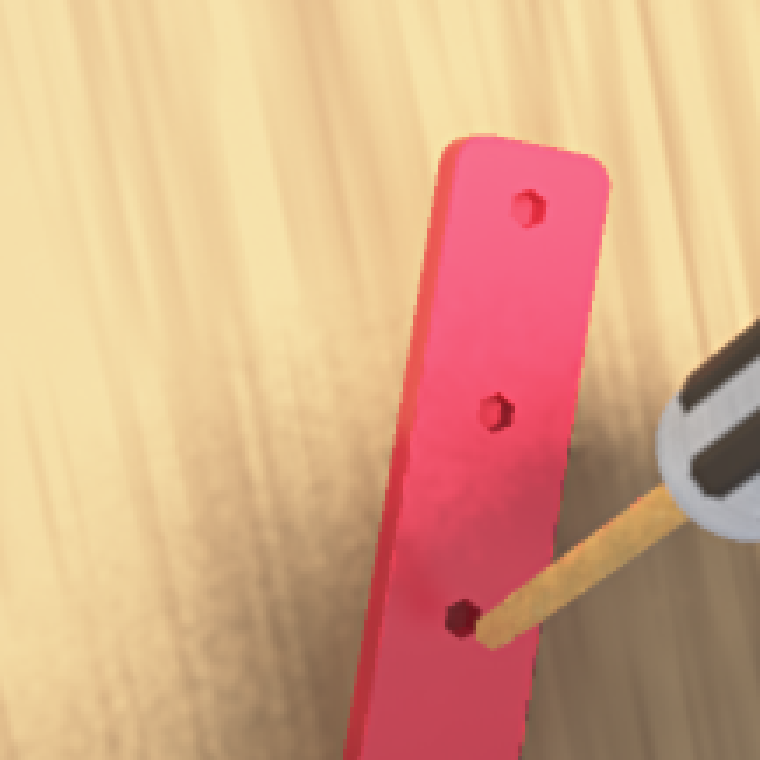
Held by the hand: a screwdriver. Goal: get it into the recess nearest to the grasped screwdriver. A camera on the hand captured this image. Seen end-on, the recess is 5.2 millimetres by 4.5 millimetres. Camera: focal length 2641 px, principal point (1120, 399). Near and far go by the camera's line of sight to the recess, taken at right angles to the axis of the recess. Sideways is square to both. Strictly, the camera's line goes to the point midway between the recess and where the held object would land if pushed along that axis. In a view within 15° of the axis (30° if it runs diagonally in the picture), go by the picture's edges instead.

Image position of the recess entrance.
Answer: (463, 618)

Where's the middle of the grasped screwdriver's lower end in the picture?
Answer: (492, 632)

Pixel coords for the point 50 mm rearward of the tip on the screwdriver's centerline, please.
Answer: (647, 521)

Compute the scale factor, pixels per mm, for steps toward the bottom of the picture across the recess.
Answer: 8.2

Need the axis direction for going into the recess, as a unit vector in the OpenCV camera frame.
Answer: [-0.52, -0.04, 0.85]

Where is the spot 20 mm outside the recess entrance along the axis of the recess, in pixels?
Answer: (516, 638)

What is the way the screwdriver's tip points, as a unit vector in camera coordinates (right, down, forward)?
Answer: [-0.51, 0.30, 0.80]

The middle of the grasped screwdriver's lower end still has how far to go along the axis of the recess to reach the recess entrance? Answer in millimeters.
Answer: 12.9 mm

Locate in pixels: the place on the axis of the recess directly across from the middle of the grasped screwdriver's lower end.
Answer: (497, 631)

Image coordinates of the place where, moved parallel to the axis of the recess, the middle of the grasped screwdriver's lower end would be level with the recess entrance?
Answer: (458, 620)

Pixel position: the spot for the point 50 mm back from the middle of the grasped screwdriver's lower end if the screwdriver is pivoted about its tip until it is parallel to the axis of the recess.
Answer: (648, 689)

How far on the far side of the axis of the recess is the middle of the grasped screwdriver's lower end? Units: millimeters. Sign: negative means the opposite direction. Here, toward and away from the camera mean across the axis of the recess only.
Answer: -0.5

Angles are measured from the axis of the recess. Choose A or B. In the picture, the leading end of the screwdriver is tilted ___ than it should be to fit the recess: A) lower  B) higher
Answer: A

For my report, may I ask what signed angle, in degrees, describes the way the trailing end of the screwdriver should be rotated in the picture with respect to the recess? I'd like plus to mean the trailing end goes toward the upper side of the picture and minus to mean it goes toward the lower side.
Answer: -19°

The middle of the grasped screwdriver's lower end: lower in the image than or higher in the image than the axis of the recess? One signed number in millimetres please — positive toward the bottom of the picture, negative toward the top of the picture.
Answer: +0.3
